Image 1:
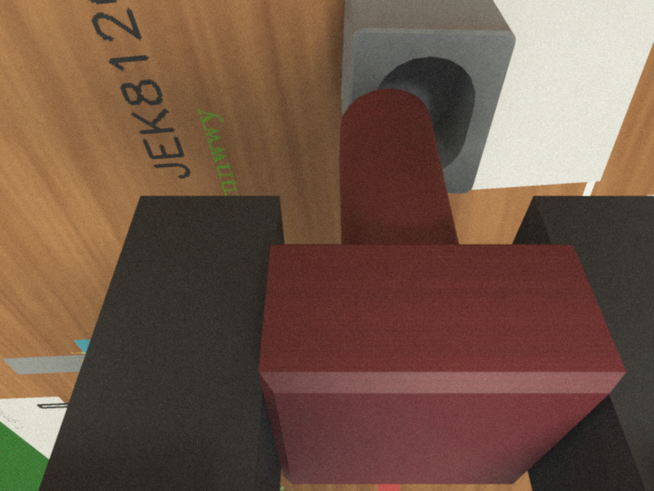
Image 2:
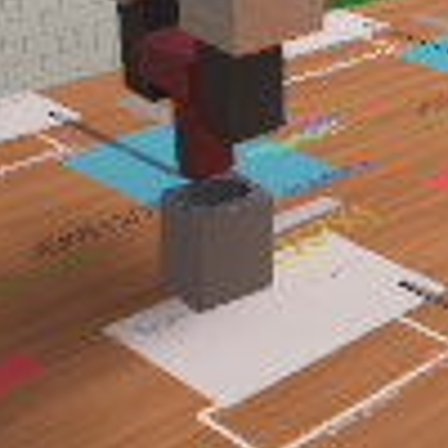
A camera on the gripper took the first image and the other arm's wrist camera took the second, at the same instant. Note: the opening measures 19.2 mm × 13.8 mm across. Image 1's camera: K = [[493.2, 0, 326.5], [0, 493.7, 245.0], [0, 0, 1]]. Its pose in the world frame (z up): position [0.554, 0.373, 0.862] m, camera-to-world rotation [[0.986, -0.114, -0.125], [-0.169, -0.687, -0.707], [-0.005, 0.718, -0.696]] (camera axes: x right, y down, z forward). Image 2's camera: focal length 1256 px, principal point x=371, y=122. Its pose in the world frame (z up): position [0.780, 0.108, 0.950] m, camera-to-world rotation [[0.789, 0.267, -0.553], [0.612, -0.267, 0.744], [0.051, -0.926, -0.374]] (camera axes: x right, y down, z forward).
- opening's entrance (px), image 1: x=420, y=123
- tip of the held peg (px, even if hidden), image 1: x=382, y=141
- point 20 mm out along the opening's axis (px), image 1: x=442, y=221
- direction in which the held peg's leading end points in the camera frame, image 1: [0.00, -0.77, 0.64]
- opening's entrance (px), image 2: x=217, y=192
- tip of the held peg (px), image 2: x=205, y=169
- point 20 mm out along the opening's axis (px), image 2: x=217, y=124
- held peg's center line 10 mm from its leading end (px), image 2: x=203, y=137
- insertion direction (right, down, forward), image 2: [-0.05, 0.93, 0.37]
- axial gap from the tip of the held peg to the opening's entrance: 4.7 mm
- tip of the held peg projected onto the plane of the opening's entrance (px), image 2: x=205, y=185
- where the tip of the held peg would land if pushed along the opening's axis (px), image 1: x=380, y=121
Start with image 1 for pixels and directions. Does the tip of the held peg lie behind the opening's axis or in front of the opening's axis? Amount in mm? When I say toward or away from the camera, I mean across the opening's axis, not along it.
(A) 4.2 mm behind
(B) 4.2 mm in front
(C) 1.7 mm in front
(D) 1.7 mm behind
C
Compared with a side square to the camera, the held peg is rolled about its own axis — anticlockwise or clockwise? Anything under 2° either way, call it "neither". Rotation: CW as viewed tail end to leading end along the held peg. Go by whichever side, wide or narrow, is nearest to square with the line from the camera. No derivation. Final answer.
clockwise
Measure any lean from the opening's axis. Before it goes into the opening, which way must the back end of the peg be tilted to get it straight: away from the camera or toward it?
The back end must be tilted 4° toward the camera.
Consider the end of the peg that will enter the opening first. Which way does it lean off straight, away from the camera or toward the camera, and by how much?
Toward the camera, 4°
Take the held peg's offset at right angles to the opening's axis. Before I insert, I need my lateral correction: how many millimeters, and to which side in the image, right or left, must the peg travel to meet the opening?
5.3 mm, right
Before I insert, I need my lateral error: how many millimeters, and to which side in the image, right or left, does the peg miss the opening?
5.3 mm, left
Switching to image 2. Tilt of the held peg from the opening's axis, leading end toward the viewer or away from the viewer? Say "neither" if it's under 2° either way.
away
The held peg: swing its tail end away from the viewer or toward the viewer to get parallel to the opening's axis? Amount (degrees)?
3° away
